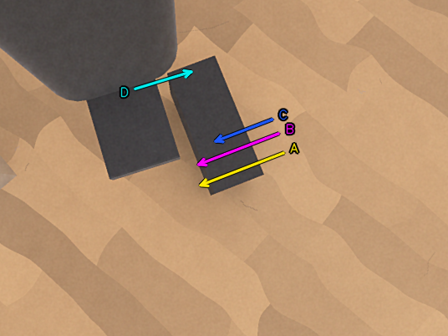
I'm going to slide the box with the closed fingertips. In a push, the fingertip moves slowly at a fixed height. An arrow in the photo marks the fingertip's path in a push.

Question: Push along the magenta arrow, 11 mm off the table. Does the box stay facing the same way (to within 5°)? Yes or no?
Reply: No

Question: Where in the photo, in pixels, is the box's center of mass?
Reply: [212, 130]

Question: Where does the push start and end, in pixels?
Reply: From [278, 133] to [198, 164]
